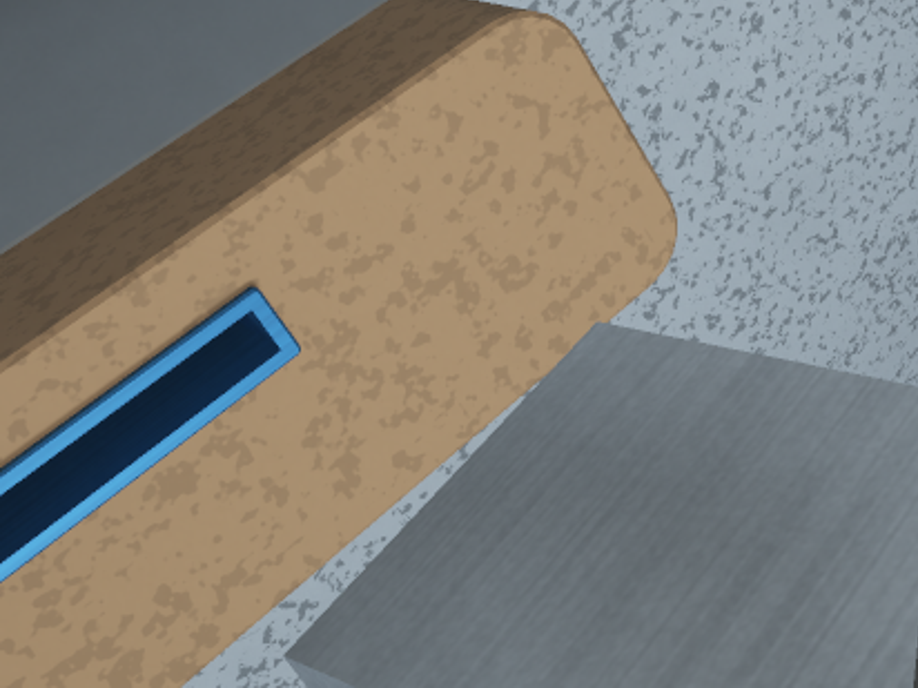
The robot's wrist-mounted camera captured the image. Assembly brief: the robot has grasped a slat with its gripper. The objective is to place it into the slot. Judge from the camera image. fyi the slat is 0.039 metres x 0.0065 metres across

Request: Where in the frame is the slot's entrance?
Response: (122, 437)
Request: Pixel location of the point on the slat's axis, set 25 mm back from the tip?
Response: (657, 556)
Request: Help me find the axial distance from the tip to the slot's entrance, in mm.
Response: 81.5
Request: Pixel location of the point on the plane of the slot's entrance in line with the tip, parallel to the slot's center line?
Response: (195, 307)
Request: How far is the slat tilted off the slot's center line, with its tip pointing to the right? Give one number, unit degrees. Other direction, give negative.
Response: -12.9
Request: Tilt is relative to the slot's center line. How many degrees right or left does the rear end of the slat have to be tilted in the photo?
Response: 12.9° left.
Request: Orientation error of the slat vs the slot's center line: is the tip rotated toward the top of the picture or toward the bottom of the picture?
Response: Down
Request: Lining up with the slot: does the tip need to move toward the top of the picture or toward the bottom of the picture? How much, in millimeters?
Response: 14.6 mm down
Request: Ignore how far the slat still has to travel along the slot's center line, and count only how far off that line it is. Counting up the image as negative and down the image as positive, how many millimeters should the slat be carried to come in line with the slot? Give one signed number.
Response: +14.6 mm
